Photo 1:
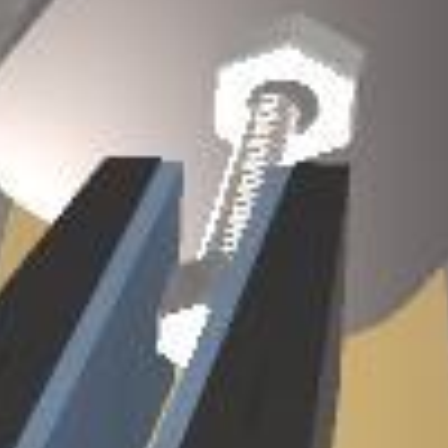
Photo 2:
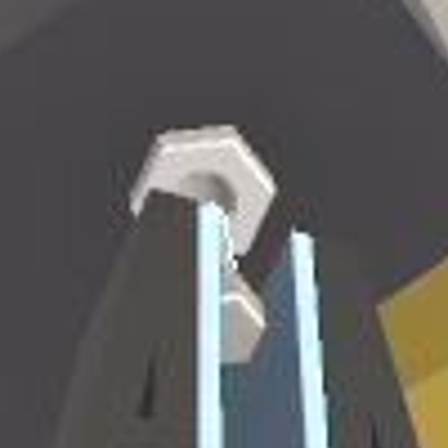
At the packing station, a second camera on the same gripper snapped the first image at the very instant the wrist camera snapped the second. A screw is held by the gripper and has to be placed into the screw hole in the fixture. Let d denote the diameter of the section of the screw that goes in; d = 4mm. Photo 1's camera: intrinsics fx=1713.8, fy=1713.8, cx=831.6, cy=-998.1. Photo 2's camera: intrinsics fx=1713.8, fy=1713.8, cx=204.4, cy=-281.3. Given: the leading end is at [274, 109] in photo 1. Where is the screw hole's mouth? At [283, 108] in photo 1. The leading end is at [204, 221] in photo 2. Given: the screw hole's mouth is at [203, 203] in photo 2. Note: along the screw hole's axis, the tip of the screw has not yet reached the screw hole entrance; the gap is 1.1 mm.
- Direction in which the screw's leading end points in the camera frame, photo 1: [-0.02, -0.26, 0.97]
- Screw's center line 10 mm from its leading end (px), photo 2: [214, 277]
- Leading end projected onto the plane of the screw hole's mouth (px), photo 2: [204, 214]
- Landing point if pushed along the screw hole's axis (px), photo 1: [278, 97]

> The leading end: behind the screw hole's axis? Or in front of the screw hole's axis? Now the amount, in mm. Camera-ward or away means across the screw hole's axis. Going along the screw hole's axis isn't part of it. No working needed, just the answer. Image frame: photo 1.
In front, 1 mm

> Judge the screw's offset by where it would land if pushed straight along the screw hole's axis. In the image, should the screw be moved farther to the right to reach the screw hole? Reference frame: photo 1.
Yes

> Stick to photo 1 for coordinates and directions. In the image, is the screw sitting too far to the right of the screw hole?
No
